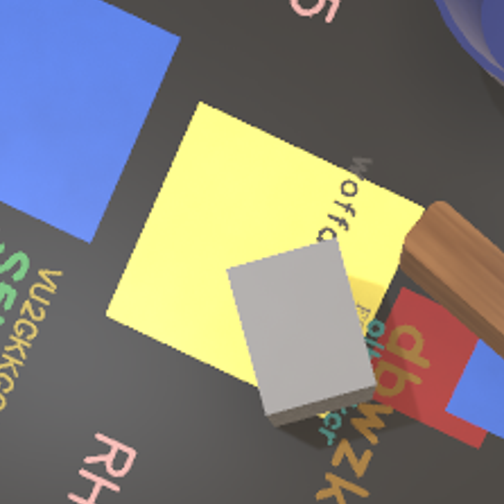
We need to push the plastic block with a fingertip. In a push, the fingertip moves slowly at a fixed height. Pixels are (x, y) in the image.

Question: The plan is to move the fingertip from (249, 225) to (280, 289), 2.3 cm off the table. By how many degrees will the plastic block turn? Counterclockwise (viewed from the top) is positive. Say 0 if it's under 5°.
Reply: 0
